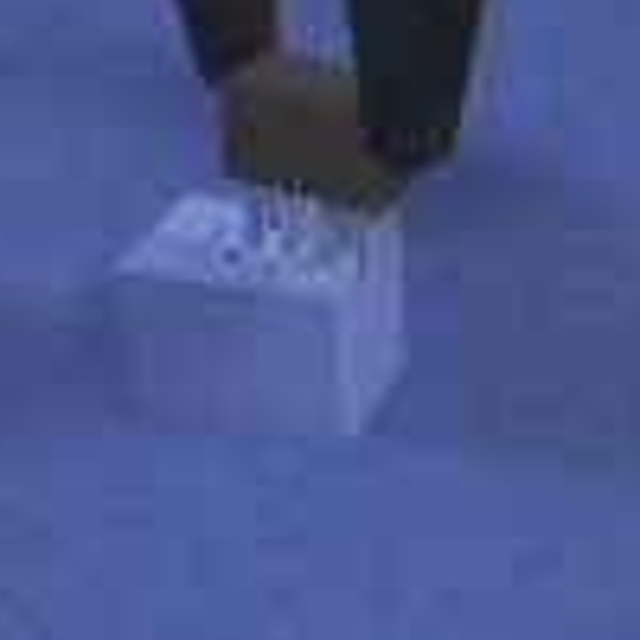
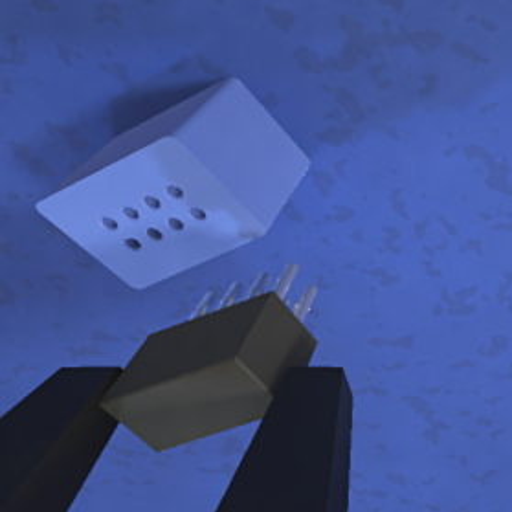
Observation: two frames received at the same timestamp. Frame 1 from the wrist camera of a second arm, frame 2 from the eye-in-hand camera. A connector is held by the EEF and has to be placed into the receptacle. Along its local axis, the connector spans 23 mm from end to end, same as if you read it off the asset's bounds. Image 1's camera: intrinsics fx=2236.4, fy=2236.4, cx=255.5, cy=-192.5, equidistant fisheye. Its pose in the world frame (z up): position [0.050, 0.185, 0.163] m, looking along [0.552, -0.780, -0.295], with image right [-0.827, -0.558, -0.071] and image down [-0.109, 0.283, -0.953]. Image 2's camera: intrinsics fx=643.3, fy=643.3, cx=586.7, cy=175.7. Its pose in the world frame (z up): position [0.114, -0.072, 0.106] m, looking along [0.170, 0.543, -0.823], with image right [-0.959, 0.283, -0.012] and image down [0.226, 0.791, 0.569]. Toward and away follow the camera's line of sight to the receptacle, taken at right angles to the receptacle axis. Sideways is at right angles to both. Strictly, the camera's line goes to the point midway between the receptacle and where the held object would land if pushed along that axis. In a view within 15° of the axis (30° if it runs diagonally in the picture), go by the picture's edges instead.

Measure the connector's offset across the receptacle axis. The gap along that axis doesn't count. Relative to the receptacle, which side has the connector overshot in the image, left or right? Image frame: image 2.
Right

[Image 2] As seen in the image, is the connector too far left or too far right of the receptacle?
Too far right

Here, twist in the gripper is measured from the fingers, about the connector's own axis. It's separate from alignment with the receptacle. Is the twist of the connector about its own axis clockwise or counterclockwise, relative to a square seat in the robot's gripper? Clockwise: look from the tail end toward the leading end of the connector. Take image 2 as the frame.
counterclockwise

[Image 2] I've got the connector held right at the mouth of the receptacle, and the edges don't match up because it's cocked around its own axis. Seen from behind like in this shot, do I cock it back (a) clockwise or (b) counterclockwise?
b

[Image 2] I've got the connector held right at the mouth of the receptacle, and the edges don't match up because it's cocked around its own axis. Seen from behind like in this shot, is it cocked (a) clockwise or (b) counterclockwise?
a

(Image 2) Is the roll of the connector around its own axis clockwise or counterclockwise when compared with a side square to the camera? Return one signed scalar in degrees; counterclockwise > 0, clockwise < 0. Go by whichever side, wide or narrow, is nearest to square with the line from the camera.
-33

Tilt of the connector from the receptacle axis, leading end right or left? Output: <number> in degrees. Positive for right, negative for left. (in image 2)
0

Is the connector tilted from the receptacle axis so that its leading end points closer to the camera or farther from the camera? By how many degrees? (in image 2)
farther, 5 deg

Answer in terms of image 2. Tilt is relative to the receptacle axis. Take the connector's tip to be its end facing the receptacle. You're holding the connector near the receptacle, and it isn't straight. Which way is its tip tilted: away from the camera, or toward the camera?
away
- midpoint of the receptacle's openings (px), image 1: [259, 246]
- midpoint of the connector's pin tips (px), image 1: [319, 249]
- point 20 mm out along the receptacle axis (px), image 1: [249, 111]
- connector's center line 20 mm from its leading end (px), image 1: [322, 102]
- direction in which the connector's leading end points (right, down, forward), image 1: [-0.01, 0.95, 0.30]
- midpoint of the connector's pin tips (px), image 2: [261, 293]
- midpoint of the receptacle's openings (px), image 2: [152, 219]
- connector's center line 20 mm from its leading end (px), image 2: [203, 392]
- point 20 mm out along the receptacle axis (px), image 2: [73, 306]
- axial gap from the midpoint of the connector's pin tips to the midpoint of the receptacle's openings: 10.2 mm
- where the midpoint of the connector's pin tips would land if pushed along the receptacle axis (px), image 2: [285, 251]
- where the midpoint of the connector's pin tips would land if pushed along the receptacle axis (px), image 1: [323, 320]

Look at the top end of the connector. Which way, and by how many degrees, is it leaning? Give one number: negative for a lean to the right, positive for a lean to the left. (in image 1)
-5°

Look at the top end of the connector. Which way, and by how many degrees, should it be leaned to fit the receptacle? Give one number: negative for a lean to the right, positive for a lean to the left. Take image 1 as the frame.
+5°
